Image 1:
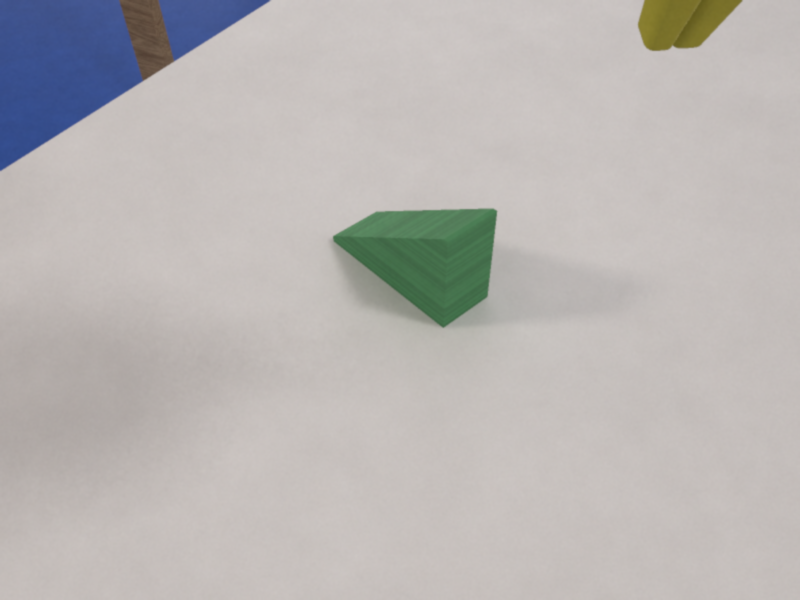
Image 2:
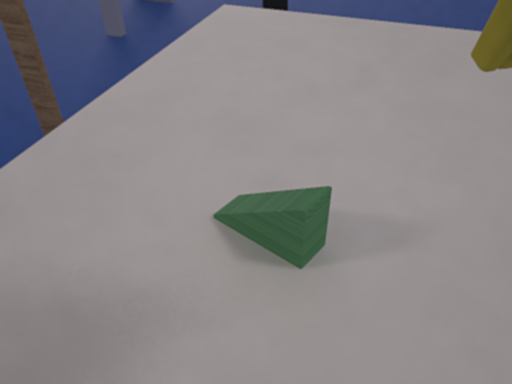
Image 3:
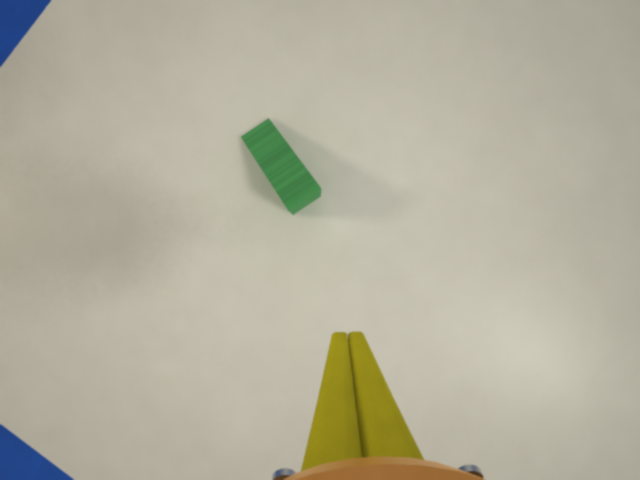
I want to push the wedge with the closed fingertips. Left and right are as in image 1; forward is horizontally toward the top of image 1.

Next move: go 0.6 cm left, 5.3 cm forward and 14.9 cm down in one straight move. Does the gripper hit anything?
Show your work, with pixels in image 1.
Path of the gripper's tip: (668, 35) to (518, 335)
Height above the table: 14.1 cm to -0.8 cm
After 14.9 cm, a finger hits the table at (521, 333).
Answer: Yes
